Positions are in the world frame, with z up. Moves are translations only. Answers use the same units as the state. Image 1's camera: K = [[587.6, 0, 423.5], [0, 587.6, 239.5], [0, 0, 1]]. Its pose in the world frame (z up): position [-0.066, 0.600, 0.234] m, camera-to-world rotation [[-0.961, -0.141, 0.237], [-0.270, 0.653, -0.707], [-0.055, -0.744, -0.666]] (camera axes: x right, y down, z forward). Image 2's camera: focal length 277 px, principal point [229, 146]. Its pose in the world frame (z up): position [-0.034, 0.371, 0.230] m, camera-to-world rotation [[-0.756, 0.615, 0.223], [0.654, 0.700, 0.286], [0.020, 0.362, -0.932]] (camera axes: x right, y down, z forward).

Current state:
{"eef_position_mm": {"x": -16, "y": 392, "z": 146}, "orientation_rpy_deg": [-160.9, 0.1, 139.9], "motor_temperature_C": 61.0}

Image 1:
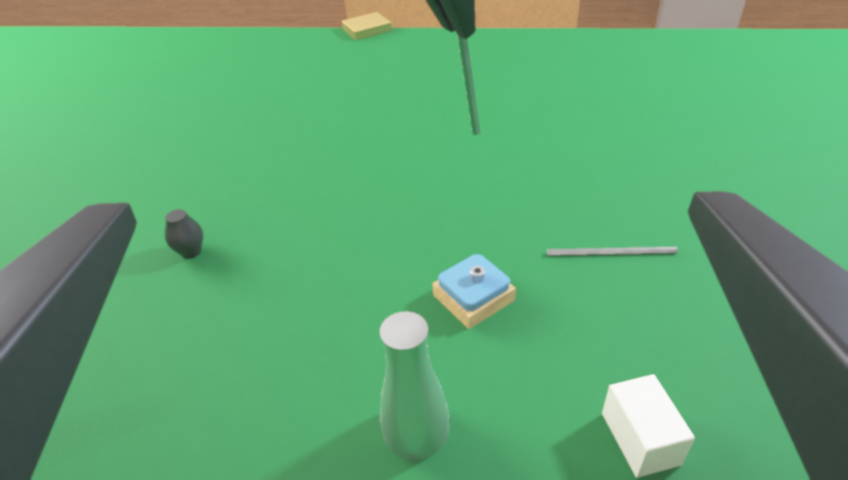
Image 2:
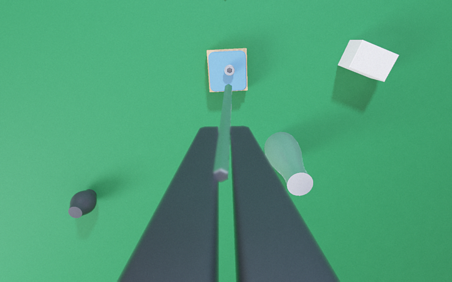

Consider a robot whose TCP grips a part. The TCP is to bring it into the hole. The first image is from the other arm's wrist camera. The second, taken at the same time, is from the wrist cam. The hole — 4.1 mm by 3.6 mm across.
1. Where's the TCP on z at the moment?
146 mm

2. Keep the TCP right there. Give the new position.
{"x": -16, "y": 392, "z": 146}

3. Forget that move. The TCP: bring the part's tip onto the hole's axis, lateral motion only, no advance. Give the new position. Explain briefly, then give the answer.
Now at {"x": -16, "y": 392, "z": 146}
Move by {"x": -1, "y": 2, "z": 0}
x: -16 - 1 = -17
y: 392 + 2 = 394
z: 146 + 0 = 146
Answer: {"x": -17, "y": 394, "z": 146}
